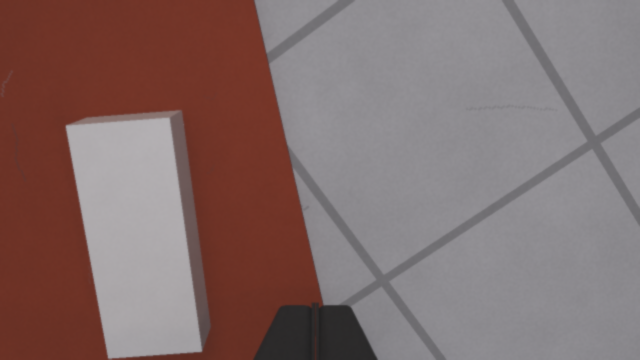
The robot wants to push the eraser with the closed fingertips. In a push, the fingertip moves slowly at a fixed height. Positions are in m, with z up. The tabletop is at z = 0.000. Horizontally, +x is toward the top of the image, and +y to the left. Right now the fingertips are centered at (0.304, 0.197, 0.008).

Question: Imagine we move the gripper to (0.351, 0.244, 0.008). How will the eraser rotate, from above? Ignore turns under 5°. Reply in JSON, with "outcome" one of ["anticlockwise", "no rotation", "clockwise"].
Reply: {"outcome": "anticlockwise"}
